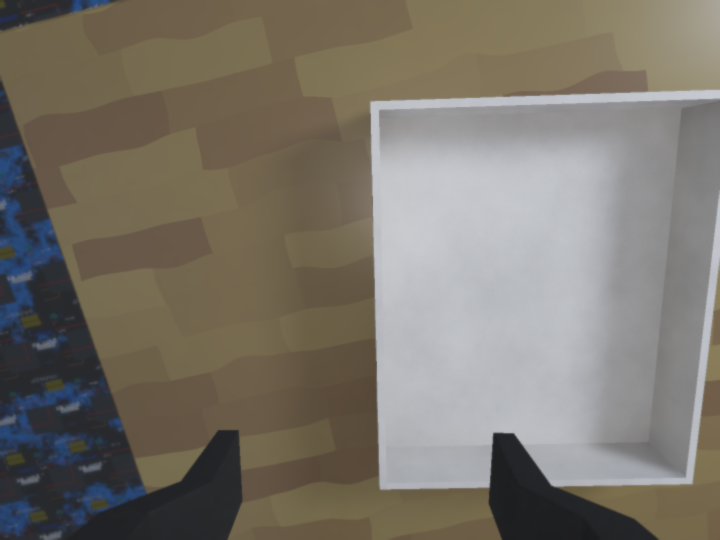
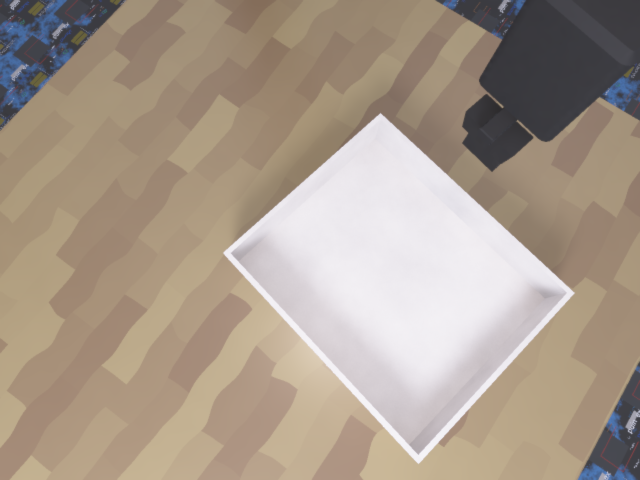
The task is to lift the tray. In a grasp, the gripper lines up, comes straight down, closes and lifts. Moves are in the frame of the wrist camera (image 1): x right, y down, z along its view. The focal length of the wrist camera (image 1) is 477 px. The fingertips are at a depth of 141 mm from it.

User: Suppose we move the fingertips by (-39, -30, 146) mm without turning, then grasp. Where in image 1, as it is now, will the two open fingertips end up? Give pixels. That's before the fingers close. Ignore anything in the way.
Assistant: (237, 317) and (360, 317)

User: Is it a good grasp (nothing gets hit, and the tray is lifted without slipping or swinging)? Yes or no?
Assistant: No
